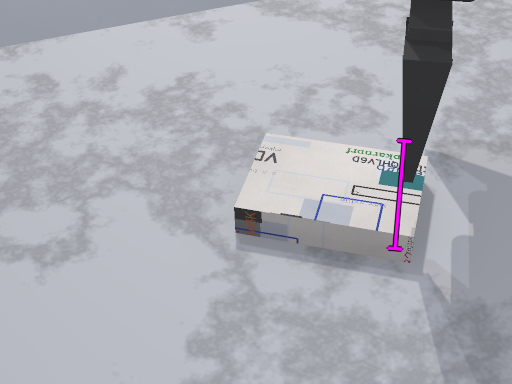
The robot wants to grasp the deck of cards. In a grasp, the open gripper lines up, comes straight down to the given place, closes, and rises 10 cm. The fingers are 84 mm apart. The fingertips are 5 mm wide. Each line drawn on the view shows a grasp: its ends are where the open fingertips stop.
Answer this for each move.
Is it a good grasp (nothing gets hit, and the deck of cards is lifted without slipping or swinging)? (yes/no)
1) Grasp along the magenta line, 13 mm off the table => yes
